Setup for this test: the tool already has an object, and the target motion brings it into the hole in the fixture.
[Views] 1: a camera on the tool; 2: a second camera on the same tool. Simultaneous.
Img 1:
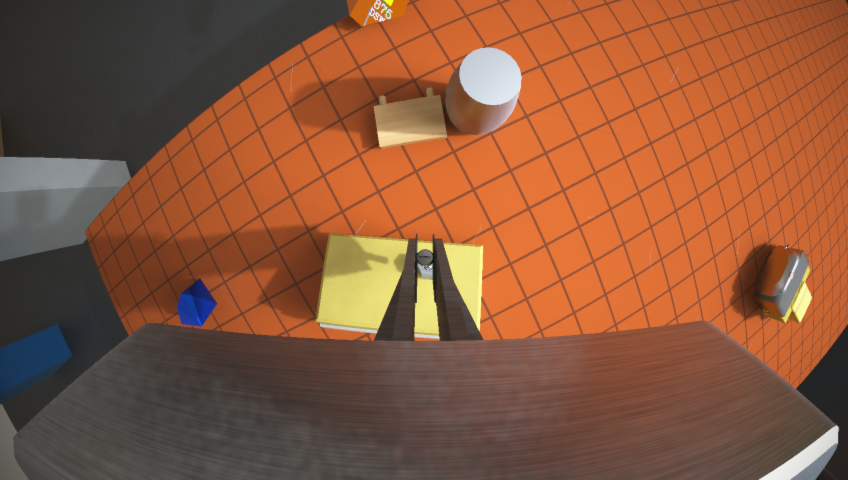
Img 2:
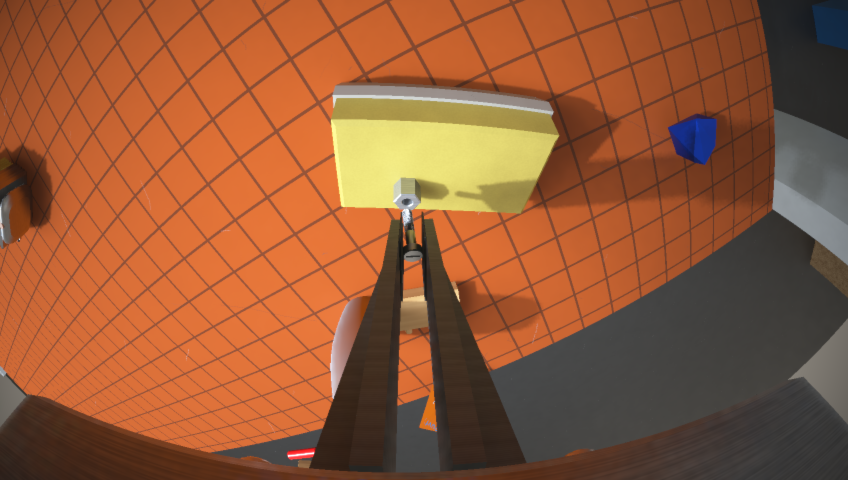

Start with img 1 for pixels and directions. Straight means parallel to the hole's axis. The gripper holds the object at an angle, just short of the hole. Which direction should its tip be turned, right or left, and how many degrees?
Left, 5 degrees

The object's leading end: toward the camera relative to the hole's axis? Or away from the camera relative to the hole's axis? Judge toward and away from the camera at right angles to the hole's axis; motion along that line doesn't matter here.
toward

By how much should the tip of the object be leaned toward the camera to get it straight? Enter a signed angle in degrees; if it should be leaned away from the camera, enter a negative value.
6°
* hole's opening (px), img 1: (428, 265)
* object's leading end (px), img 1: (428, 266)
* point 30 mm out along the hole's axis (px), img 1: (429, 247)
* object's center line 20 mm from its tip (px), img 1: (425, 258)
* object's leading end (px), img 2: (407, 211)
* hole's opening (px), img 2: (407, 202)
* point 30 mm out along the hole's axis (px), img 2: (407, 264)
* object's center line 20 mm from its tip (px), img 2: (412, 251)
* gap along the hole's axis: 6.5 mm
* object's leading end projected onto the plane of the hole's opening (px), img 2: (407, 199)
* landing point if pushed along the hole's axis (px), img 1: (428, 269)

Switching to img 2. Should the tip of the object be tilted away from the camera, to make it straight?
No
